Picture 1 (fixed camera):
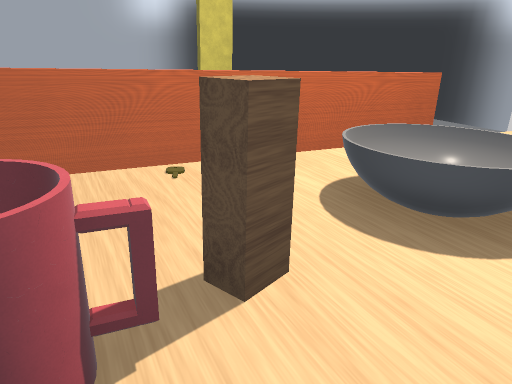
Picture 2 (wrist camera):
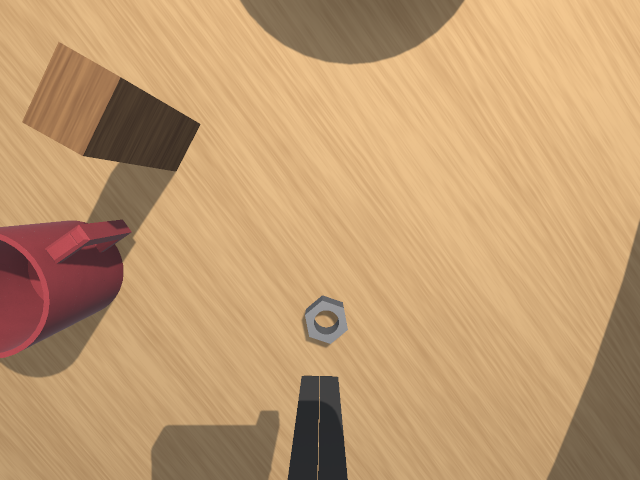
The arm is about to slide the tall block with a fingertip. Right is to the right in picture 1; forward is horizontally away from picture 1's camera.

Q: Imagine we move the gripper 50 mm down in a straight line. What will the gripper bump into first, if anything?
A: Nothing
